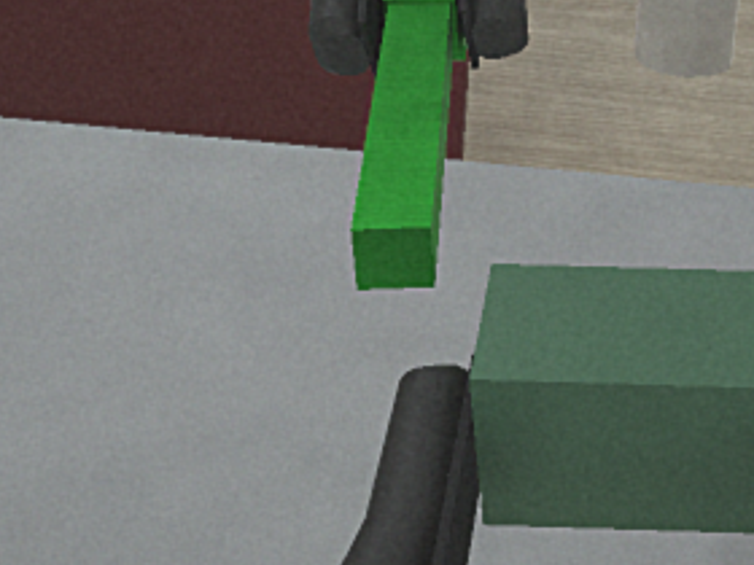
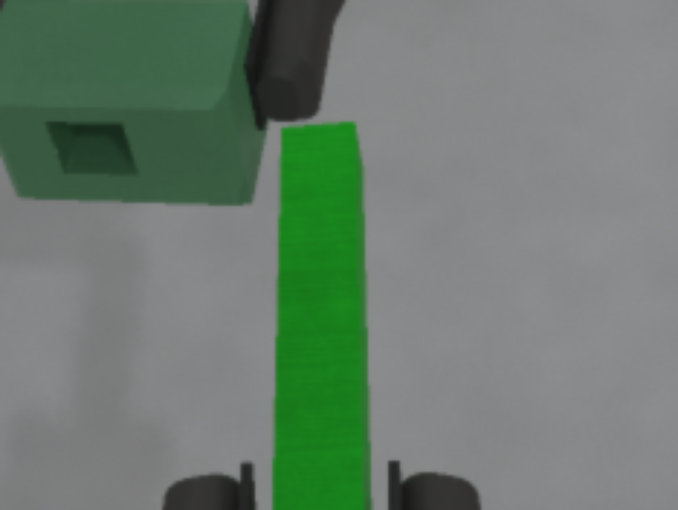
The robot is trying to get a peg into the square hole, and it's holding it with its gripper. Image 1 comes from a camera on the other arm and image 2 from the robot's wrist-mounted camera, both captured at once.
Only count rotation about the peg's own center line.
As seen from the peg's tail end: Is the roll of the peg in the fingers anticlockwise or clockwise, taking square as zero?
Anticlockwise
